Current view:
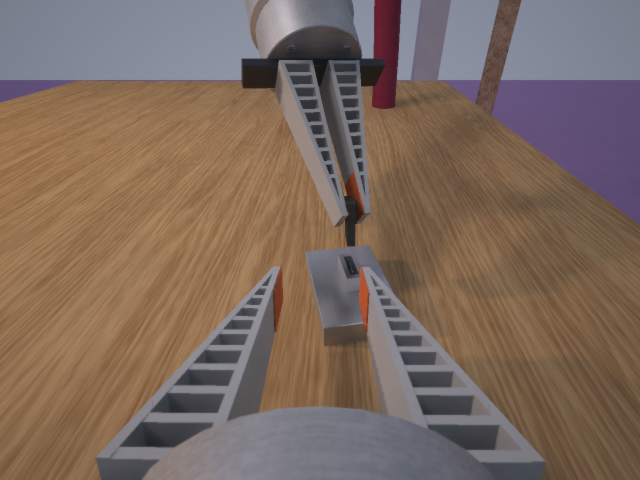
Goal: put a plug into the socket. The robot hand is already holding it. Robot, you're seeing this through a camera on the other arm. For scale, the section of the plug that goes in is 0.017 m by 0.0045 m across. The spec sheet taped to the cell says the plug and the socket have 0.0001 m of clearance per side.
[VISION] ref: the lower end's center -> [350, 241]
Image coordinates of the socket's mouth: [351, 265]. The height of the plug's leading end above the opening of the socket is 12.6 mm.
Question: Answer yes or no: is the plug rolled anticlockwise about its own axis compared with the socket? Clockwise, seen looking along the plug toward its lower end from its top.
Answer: No

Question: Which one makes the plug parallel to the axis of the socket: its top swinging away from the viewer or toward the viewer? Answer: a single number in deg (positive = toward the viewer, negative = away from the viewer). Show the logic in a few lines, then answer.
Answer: If it were straight, the plug would be seen about 56° from end-on
It's seen about 70° from end-on
Its top leans 70 - 56 = 14° away from the viewer, so its lower end points toward the viewer
=> 14

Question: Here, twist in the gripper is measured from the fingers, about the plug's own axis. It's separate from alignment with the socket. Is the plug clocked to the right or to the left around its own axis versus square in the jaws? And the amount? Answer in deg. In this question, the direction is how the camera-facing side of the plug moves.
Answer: Left, 18 deg

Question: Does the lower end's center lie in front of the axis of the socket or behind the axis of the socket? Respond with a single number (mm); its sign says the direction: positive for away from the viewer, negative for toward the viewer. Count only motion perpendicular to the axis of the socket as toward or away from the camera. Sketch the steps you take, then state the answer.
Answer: Lower end at [350, 241], socket at [351, 265]
Gap along the axis ≈ 12.6 mm
Pushed straight in, it lands at [349, 259]
Its miss has a component of 5.9 px away from the viewer
Scale that way ≈ 1.06 px/mm
Offset = 5.9 / 1.06 = 5.6 mm
=> 5.6

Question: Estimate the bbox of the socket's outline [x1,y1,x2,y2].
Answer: [343, 255, 359, 275]

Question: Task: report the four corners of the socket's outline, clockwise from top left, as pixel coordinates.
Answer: [343, 256], [351, 255], [359, 274], [350, 275]

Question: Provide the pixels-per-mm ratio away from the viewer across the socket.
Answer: 1.1

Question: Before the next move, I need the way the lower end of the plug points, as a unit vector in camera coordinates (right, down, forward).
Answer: [0.04, 0.94, 0.33]
